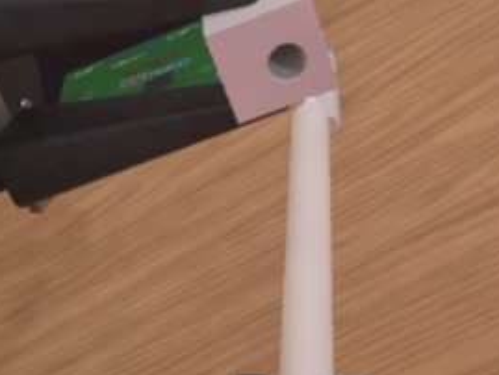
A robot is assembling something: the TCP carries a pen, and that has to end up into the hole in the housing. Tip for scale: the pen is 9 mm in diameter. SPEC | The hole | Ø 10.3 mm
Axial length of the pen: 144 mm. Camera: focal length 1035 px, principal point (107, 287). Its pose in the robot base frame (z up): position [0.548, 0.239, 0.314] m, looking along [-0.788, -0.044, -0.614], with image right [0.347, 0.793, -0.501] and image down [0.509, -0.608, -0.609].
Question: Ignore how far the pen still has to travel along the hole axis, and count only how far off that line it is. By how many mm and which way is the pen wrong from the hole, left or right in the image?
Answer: 3.8 mm right

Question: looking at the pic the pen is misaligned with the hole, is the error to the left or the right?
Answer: to the right

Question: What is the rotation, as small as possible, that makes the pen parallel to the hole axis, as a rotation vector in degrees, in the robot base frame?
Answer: [0, 3, 6]

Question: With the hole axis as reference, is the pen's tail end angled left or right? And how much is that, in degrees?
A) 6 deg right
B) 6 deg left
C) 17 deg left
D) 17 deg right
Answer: B

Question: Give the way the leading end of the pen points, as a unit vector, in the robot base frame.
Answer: [-0.87, 0.44, -0.24]

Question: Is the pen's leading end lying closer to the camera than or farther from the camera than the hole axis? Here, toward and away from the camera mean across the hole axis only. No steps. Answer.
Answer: Farther

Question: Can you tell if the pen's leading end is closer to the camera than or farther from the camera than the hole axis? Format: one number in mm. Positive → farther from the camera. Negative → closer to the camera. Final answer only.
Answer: 4.1

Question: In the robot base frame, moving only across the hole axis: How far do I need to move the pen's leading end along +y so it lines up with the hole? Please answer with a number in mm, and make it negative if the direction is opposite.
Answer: -2.4

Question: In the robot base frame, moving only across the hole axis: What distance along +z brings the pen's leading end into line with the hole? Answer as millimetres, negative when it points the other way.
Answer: 4.6

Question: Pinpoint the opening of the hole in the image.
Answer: (287, 62)

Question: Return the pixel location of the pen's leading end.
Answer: (310, 95)

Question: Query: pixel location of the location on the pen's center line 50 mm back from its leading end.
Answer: (309, 188)

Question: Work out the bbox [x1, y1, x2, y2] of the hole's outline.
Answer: [268, 44, 306, 80]

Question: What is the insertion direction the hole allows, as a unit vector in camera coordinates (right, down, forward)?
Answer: [0.05, -0.57, 0.82]

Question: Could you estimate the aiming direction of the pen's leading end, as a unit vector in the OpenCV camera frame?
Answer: [0.17, -0.56, 0.81]

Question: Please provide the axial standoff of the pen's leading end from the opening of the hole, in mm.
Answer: 15.3 mm

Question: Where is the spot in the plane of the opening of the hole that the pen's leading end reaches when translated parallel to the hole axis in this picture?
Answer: (304, 72)
